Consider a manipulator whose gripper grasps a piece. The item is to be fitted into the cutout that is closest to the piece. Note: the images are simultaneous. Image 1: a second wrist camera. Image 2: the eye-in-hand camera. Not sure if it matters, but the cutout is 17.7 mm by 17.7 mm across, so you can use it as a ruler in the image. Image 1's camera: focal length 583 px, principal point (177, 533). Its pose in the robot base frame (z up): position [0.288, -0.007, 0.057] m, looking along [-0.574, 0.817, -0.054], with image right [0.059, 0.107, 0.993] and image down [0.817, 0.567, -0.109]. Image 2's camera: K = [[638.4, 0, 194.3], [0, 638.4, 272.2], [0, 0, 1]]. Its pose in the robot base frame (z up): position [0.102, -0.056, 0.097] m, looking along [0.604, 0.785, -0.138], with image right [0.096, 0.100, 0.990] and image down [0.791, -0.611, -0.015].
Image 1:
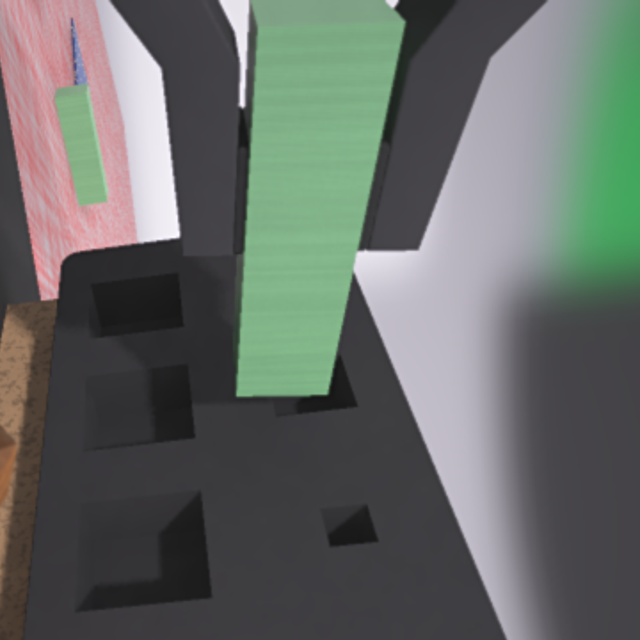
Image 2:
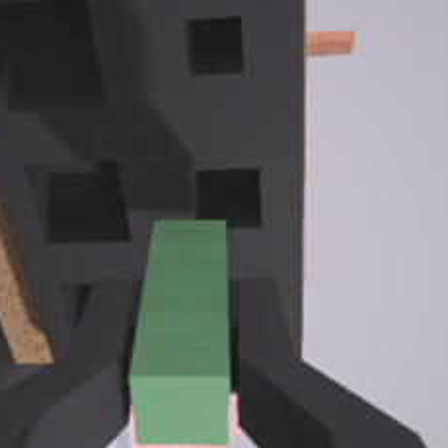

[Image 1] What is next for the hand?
Swing the piece's back end 3.6° left and 4.3° to the near side, pivoting on its leading end. Roll it 4.1° counterclockwise, as seen from its back end. Shift the piece 6.9 mm right and 9.0 mm to the far side. Then push it straight in.
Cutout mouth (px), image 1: (309, 384)
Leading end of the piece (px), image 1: (277, 368)
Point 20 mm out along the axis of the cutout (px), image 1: (317, 305)
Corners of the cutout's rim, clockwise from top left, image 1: (264, 363), (340, 354), (358, 407), (276, 416)
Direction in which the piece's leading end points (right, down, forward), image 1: [0.03, 0.62, 0.78]
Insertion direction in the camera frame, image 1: [0.11, 0.57, 0.82]
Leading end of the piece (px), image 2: (190, 250)
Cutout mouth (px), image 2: (226, 199)
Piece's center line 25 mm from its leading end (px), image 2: (187, 311)
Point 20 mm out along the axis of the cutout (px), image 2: (221, 244)
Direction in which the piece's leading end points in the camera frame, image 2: [0.03, -0.56, 0.83]
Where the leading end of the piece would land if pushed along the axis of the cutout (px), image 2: (195, 224)
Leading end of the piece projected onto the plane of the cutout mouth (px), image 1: (275, 411)
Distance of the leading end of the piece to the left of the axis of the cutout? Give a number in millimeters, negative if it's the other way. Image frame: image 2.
7.0
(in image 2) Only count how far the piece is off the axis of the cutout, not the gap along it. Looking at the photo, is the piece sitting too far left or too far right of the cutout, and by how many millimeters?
Too far left, 7.0 mm
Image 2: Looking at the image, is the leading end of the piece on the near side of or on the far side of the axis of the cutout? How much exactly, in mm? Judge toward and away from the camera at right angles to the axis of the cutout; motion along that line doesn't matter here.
8.9 mm to the far side
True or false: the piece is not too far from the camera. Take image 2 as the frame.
False
